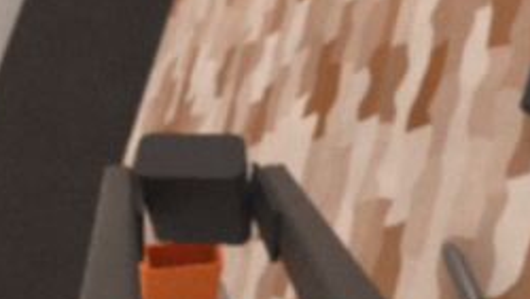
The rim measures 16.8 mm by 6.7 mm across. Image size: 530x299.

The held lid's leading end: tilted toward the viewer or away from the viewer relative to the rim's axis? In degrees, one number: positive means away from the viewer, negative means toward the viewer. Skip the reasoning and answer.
3
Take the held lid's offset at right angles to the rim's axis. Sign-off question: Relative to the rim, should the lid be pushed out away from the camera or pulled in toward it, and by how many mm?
In toward the camera, 1.2 mm
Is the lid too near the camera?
No
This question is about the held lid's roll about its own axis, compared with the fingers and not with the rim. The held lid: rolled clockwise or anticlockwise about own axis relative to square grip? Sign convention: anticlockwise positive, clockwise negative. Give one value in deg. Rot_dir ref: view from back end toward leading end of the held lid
-9
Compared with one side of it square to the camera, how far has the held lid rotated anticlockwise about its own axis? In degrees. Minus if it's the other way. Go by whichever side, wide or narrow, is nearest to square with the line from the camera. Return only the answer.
-15
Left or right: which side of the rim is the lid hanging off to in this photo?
right
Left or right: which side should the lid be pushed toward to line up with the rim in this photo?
left
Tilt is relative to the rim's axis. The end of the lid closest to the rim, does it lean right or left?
It leans right.
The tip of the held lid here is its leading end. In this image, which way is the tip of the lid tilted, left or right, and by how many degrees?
Right, 10 degrees
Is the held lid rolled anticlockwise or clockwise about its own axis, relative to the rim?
clockwise
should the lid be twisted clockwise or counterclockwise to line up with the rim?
counterclockwise
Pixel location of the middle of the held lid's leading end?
(203, 224)
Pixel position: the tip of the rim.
(182, 254)
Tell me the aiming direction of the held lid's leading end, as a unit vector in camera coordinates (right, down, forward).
[0.18, 0.54, 0.82]
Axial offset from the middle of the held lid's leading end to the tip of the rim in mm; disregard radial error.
10.9 mm
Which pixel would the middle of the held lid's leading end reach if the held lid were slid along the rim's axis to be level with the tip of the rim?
(199, 252)
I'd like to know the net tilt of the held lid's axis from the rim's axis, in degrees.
11
